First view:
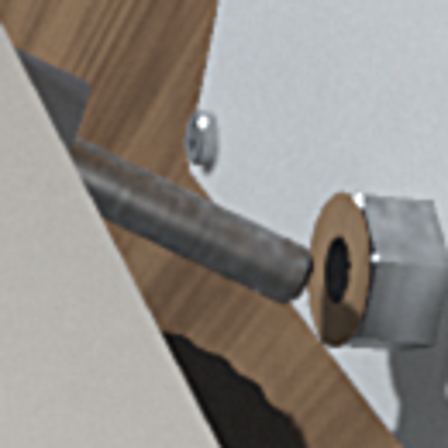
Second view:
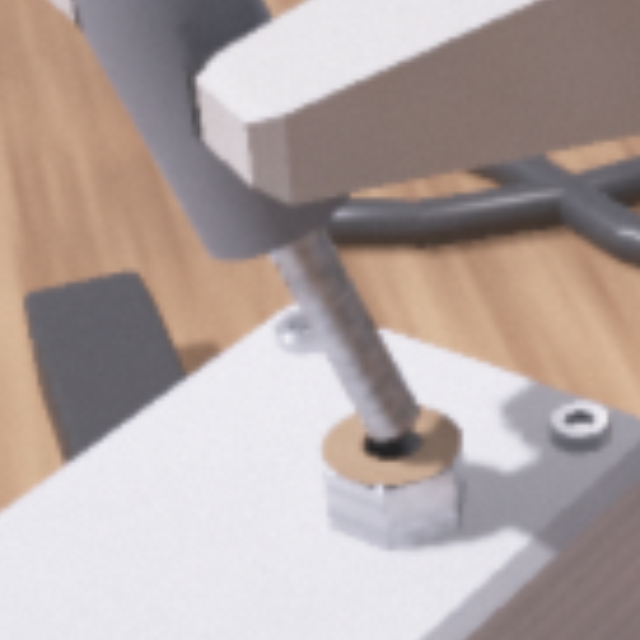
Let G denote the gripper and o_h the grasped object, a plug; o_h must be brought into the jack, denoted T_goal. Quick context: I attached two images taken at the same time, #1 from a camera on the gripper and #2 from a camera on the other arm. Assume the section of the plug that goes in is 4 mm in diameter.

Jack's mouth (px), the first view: (337, 269)
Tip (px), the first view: (302, 280)
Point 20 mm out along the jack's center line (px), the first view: (34, 242)
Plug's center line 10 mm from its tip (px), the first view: (163, 212)
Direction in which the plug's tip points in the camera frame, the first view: [0.90, 0.44, 0.05]
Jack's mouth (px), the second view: (392, 443)
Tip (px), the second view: (398, 427)
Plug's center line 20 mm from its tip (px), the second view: (266, 186)
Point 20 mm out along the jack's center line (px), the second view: (365, 186)
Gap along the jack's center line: 2 mm
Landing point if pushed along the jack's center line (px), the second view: (400, 451)
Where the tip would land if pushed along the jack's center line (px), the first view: (331, 282)
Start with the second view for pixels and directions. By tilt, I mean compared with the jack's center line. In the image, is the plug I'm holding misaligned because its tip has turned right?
Yes
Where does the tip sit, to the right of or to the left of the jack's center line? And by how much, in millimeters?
1 mm right
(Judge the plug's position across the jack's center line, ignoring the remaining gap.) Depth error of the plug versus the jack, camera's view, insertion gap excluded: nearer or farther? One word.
nearer
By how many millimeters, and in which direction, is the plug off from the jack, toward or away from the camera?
1 mm toward the camera
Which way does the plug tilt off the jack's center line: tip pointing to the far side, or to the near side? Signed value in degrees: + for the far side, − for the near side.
-3
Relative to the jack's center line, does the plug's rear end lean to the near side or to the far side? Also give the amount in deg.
3 degrees to the far side
